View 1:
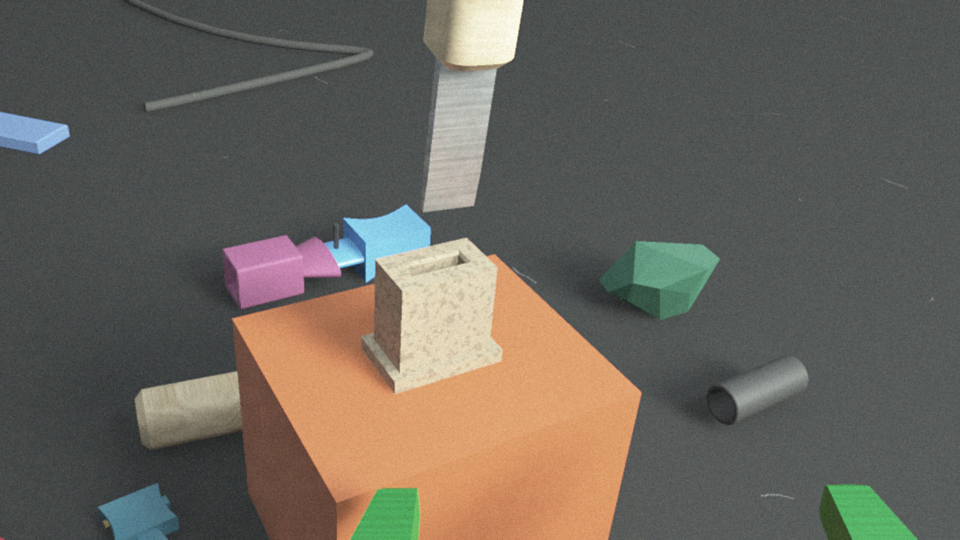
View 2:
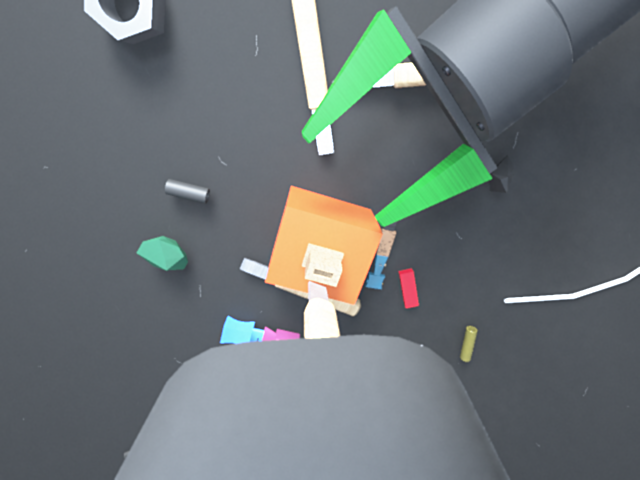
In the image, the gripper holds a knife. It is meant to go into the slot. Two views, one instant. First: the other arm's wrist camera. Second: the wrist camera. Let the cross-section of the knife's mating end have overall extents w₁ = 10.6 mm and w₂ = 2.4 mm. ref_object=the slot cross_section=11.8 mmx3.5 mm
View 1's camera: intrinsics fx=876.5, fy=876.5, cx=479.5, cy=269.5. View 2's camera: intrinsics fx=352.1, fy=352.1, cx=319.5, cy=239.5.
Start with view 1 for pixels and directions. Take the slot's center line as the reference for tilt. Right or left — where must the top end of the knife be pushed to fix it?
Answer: It must be pushed to the left.
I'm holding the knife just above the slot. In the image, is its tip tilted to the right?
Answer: No
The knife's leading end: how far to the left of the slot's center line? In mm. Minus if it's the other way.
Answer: -1.5
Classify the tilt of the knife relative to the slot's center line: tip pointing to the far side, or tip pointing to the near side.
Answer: Far side
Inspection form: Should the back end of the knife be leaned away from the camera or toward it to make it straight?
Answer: The back end should be leaned 5° away from the camera.
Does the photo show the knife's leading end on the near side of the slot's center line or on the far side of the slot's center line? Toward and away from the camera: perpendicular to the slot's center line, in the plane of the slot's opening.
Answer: Far side
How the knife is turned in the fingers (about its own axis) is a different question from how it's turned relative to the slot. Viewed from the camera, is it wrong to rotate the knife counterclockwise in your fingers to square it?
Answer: No
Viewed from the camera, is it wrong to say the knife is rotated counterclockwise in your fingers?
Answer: Yes
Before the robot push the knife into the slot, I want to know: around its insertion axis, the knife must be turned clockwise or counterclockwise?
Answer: Counterclockwise
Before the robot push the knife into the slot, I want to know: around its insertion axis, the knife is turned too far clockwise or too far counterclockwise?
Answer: Too far clockwise
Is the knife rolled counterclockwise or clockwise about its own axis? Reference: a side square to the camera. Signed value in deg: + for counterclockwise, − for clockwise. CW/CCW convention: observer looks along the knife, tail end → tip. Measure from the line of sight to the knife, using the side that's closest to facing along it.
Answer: 26
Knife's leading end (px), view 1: [447, 207]
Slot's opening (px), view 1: [436, 263]
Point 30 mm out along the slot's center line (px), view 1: [444, 119]
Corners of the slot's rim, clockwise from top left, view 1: [404, 265], [458, 252], [467, 261], [413, 274]
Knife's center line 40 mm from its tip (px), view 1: [474, 6]
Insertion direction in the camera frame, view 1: [-0.08, 0.84, 0.54]
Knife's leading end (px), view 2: [317, 285]
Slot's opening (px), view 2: [323, 274]
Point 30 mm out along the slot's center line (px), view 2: [325, 300]
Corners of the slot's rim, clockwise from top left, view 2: [315, 269], [333, 274], [331, 279], [313, 274]
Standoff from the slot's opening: 10.2 mm
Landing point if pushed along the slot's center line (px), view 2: [316, 276]
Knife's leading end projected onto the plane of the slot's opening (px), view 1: [444, 252]
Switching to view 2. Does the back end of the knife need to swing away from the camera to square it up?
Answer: Yes
